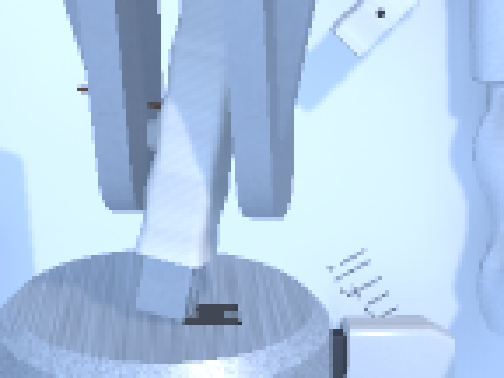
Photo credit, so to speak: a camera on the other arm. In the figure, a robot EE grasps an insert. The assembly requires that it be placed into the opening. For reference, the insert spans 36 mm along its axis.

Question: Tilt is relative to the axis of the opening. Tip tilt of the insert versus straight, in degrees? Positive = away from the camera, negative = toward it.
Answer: -5°
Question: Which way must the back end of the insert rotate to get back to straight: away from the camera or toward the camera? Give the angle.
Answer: Toward the camera, 5°
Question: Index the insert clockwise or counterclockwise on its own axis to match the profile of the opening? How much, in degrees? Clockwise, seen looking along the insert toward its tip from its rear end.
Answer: Unclear from this view: probably between 5° counterclockwise and 38° counterclockwise. A closer look or another angle would help.
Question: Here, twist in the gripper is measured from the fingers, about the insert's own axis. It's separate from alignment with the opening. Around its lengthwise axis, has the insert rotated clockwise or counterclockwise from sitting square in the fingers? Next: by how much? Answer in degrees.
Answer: Unclear from this view: somewhere between 24° clockwise and 9° counterclockwise. A closer look or another angle would help.
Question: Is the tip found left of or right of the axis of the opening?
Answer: left
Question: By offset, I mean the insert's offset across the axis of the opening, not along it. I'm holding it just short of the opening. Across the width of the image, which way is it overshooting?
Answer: To the left.
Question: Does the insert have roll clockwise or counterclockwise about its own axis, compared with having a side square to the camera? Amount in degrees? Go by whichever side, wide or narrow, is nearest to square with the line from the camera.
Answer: Unclear from this view: probably between 30° clockwise and 3° counterclockwise. A closer look or another angle would help.
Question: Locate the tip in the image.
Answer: (166, 309)
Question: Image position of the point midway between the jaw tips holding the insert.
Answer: (200, 209)
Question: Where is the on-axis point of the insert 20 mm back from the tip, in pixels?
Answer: (200, 116)
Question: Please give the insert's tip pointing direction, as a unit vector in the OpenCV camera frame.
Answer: [-0.18, 0.98, 0.01]
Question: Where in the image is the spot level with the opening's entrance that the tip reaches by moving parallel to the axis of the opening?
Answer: (166, 317)
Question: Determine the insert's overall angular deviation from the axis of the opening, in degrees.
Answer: 11
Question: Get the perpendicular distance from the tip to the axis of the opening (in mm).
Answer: 5
